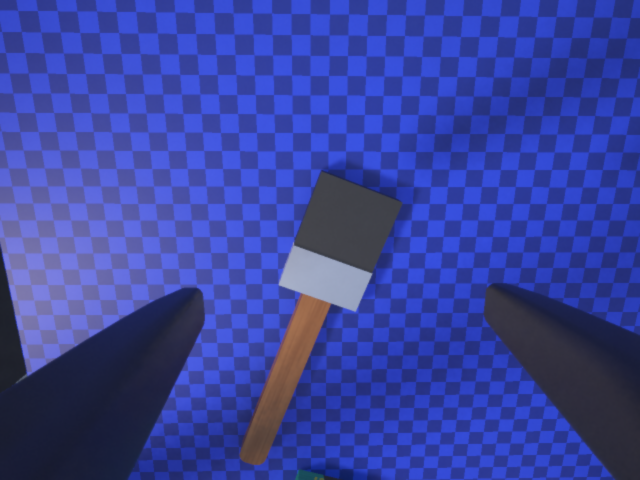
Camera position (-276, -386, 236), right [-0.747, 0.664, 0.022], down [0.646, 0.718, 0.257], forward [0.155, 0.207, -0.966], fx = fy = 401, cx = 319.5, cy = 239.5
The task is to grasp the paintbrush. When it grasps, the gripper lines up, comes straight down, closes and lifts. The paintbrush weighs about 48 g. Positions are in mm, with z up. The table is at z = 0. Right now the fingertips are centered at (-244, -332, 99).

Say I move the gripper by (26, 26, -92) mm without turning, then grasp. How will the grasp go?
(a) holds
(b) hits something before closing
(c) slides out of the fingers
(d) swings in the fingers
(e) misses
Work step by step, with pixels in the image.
Open fingertips: (244, 298) and (412, 295)
Their height above the table: 6 mm
Way in: clear.
The fingers overlap it by 7 mm from their tips.
Width at the pads: 41 mm
Once gripped, the pads press on it about 20° from head-on.
Weight: about 48 g
Center of mass: (314, 302), 9 mm horizontally from the middle of where it's gripped
The pads can hold that.
Answer: a
